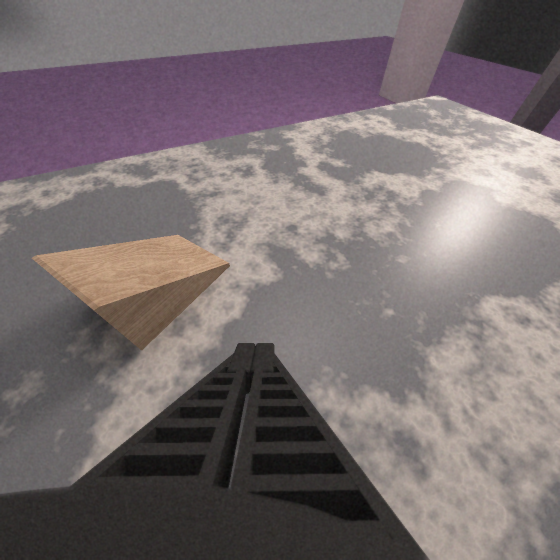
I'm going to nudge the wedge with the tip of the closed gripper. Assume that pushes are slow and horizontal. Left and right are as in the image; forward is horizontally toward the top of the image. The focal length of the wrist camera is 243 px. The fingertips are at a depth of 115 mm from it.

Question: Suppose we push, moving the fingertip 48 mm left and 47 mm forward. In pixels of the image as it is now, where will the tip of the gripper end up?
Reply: [178, 273]

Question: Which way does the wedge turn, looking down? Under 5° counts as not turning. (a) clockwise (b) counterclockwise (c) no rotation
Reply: b
